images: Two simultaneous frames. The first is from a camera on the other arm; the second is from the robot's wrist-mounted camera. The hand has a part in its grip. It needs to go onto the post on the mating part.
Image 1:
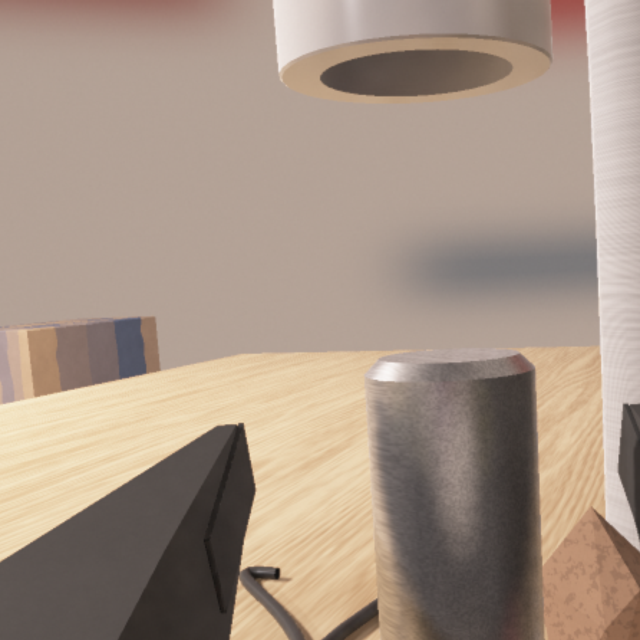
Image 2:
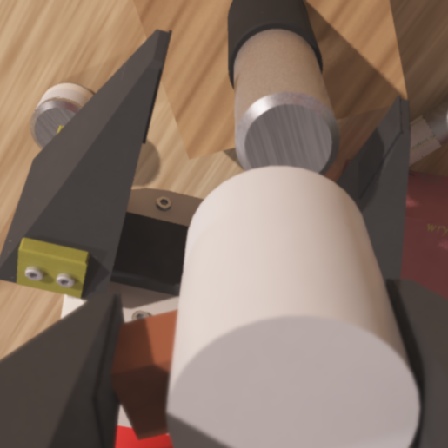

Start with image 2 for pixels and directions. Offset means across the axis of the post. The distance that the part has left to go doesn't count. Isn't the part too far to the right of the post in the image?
No
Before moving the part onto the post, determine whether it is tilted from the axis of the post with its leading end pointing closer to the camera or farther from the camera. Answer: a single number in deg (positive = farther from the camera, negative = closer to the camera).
1
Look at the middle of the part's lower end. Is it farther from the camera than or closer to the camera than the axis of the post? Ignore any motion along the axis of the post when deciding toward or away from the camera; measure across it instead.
farther
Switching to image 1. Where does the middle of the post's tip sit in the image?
(448, 355)
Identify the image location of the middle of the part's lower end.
(416, 75)
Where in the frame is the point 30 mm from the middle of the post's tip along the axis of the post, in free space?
(437, 121)
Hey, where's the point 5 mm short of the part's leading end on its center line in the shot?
(414, 31)
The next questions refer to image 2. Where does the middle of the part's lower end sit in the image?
(277, 248)
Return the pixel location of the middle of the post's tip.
(288, 145)
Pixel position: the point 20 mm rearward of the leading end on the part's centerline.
(283, 310)
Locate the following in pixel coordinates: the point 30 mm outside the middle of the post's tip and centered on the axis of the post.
(298, 210)
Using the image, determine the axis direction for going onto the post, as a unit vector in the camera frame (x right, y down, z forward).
[-0.04, -0.52, 0.85]
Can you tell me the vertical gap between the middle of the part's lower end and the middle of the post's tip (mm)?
34.3
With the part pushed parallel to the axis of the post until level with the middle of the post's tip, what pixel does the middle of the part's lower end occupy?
(268, 169)
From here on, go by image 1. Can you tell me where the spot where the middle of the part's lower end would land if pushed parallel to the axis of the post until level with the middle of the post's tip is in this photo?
(431, 361)
